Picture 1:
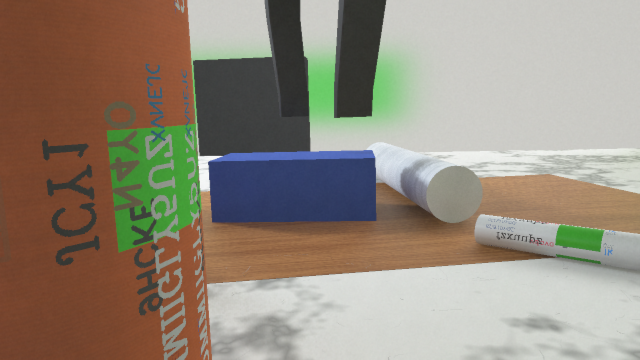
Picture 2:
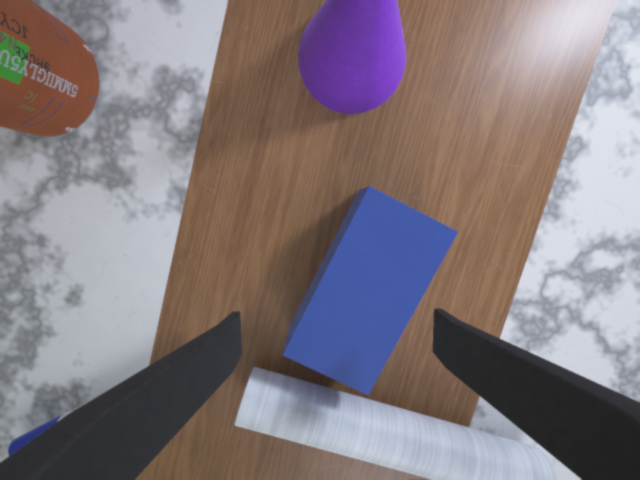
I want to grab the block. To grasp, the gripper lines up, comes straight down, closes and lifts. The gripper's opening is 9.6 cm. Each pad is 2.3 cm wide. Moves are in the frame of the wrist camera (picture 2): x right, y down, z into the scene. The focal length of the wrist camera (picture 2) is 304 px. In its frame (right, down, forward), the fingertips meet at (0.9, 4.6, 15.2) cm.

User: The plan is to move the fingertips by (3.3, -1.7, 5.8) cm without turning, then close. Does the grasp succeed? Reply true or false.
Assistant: false
